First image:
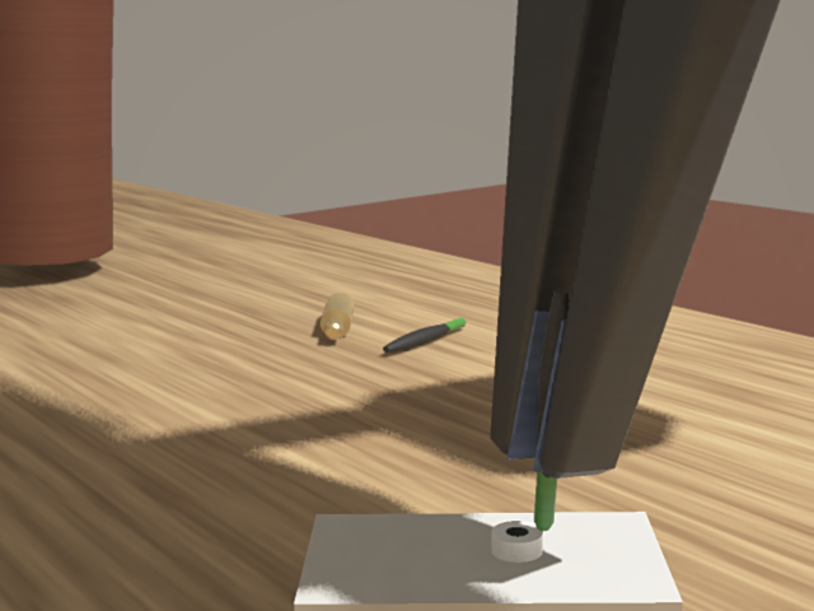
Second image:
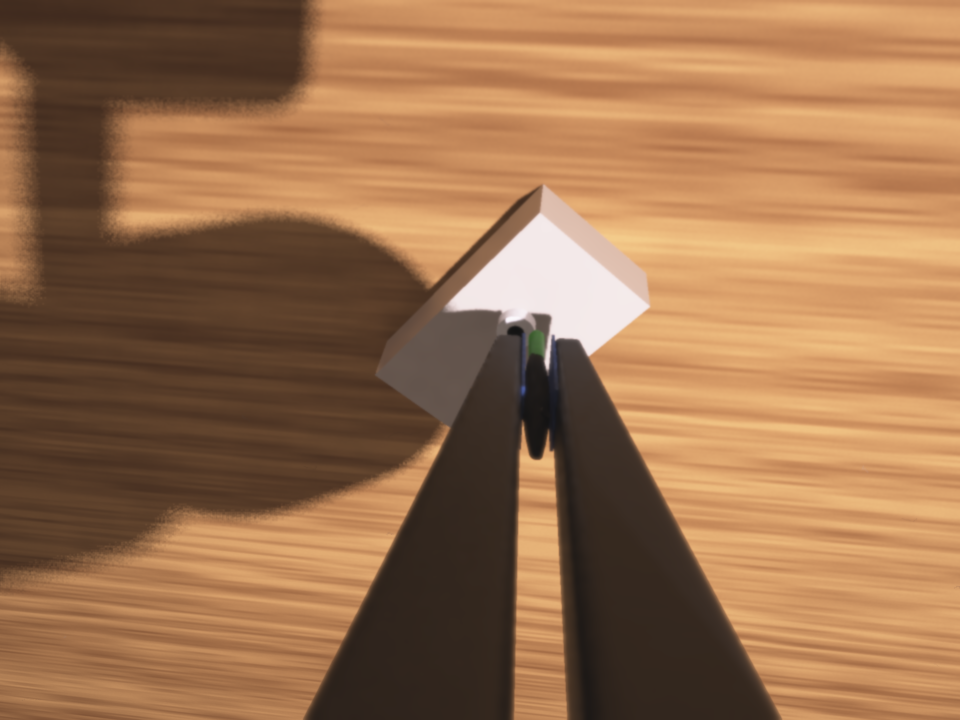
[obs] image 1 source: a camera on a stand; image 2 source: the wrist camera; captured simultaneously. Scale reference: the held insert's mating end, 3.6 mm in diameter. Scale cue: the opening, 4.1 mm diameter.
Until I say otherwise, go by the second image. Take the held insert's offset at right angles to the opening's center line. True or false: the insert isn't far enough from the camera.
True
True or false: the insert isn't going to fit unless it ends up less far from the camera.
False
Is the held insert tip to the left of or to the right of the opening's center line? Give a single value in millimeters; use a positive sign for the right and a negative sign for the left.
5
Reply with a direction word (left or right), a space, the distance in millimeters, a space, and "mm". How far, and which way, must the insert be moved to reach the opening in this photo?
left 5 mm
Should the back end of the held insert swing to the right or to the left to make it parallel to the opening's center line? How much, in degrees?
Left, 3°
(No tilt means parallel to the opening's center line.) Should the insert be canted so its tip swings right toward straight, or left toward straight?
Right
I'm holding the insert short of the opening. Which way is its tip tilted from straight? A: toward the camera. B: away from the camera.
B
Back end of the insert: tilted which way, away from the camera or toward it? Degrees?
Toward the camera, 2°
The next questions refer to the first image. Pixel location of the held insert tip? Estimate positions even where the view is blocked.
x=543, y=528
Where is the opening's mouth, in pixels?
x=517, y=531
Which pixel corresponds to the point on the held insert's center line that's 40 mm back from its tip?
x=560, y=303
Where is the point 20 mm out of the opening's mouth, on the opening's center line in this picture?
x=517, y=423
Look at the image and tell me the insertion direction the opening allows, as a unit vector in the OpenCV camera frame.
[0.02, 0.97, 0.25]
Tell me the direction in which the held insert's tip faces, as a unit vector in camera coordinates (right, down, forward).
[-0.04, 0.97, 0.26]
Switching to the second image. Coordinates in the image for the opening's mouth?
x=515, y=332
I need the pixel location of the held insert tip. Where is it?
x=536, y=333
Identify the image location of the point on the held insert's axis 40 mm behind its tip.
x=535, y=448
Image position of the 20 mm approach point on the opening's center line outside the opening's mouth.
x=508, y=385
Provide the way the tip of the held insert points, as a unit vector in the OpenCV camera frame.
[0.06, -0.55, 0.83]
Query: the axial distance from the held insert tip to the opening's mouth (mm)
2 mm
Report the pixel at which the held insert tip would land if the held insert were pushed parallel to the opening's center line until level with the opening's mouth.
x=537, y=329
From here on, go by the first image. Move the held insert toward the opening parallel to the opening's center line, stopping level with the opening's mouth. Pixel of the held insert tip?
x=543, y=538
